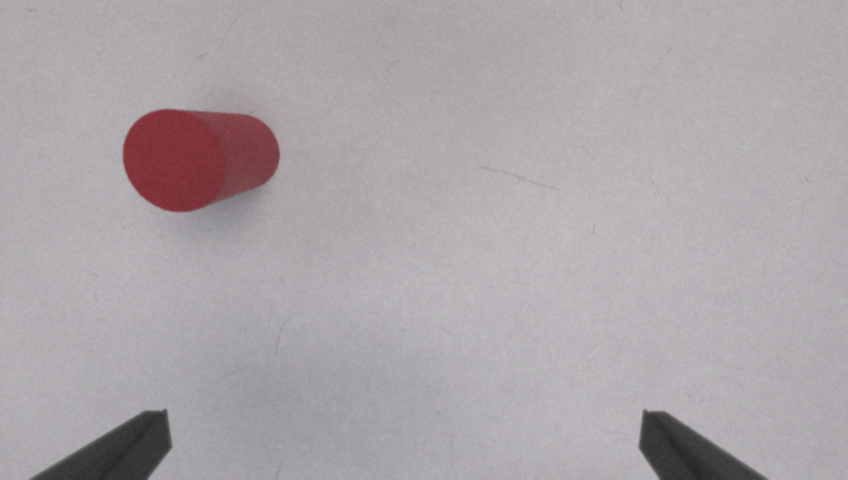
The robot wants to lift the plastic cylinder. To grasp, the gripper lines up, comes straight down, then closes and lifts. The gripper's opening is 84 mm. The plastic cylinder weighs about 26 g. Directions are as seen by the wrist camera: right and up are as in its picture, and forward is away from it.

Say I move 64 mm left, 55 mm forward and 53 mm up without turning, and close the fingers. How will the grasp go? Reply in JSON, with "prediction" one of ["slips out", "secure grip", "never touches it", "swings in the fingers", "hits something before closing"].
{"prediction": "secure grip"}

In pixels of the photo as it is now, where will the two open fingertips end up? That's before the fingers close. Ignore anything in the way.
(55, 172) and (340, 173)

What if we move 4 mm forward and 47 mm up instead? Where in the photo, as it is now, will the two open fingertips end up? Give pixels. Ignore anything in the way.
(182, 169) and (629, 171)

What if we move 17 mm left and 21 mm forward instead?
(142, 390) and (519, 391)

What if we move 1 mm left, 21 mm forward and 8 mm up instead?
(215, 354) and (590, 354)
